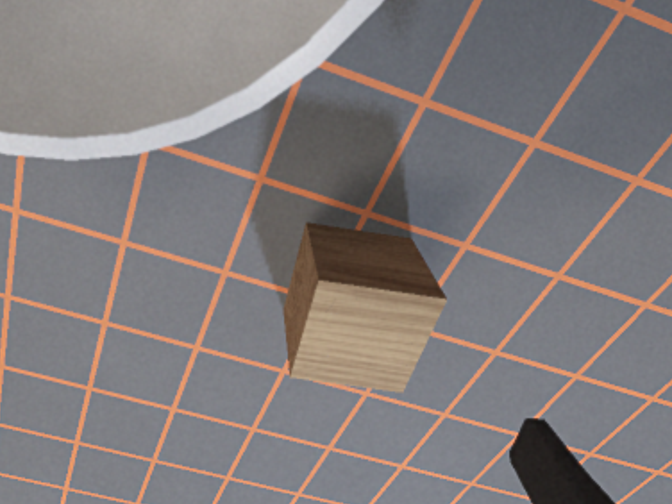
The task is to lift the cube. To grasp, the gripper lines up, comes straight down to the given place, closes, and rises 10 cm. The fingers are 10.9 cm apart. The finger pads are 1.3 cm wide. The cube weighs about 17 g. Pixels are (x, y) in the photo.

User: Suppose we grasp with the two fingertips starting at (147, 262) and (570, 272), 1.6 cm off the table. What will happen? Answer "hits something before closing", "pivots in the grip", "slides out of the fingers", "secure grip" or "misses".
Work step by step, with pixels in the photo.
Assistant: Way in: clear.
The fingers overlap it by 1.5 cm from their tips.
Width at the pads: 3.1 cm
Once gripped, the pads press on it head-on.
Weight: about 17 g
Center of mass: (353, 305), 1.3 cm horizontally from the middle of where it's gripped
The pads can hold that.
Answer: secure grip
